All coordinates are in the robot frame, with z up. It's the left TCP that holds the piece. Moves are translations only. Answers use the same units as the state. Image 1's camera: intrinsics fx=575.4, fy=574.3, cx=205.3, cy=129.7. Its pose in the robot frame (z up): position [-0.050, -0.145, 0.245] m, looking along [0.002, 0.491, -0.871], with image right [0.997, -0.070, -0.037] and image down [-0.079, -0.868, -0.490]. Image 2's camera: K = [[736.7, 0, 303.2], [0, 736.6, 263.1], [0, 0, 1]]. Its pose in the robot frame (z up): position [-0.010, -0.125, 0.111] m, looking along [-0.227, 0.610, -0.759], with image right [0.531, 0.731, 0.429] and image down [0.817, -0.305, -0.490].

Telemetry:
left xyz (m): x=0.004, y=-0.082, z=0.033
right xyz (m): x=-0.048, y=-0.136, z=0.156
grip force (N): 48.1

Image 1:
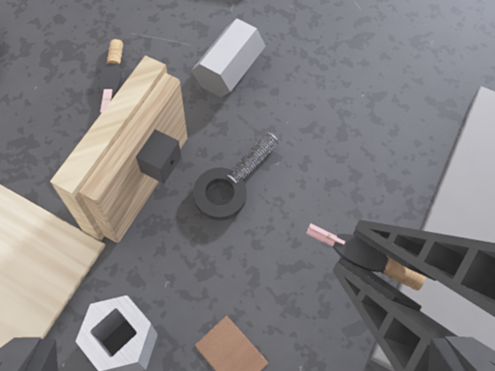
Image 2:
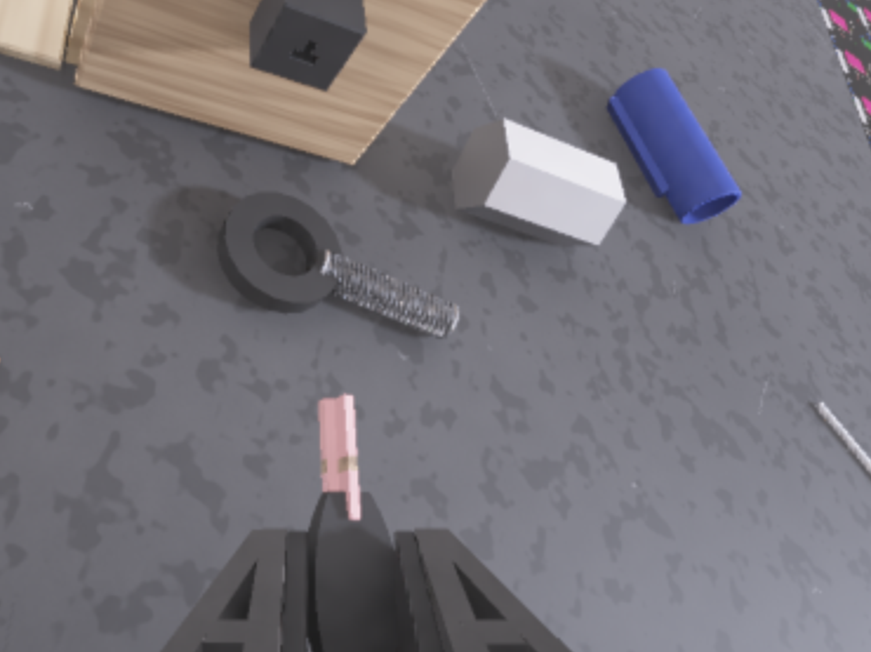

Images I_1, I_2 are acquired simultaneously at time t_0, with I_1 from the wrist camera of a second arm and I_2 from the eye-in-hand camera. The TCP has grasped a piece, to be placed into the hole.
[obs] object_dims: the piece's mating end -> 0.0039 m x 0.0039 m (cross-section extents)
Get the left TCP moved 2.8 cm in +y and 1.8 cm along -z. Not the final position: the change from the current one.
x=0.000, y=0.028, z=-0.018

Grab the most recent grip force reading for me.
48.1 N
